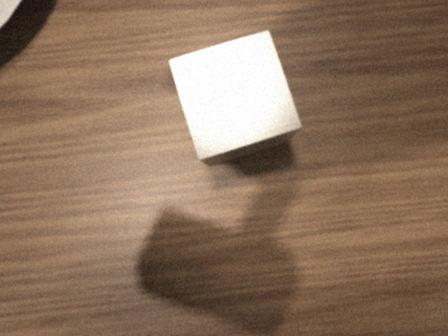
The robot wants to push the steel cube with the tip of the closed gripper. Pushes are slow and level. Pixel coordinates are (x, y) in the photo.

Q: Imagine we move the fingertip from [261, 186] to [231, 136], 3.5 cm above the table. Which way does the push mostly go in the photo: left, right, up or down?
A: up

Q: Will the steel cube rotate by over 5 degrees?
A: Yes
